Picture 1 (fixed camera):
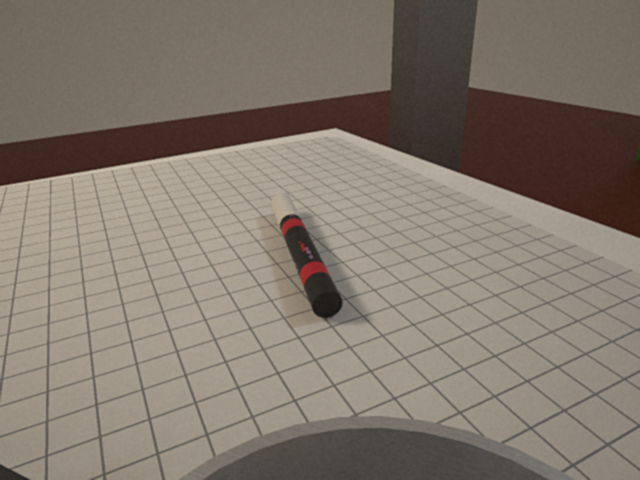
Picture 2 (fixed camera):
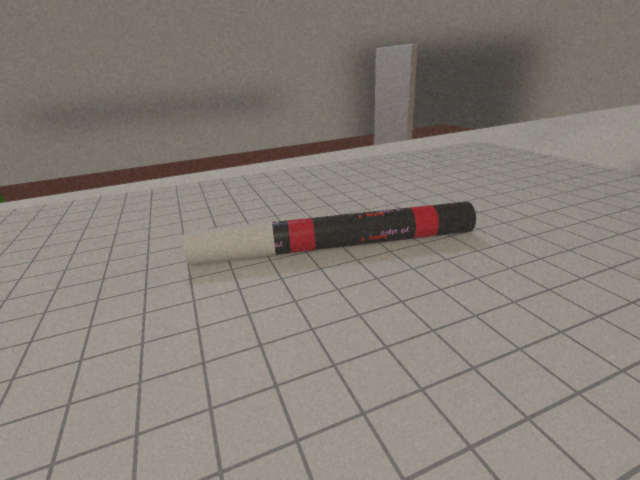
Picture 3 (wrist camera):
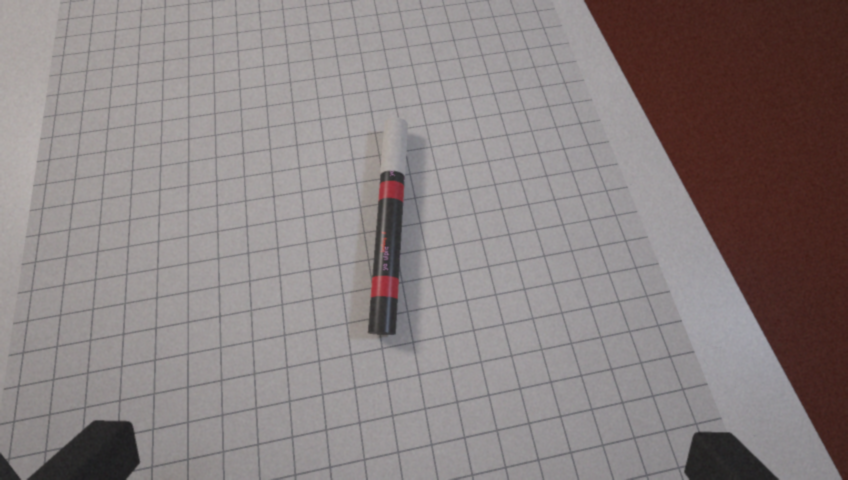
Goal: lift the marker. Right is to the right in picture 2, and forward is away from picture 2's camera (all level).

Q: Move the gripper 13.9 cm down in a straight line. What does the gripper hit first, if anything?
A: Nothing
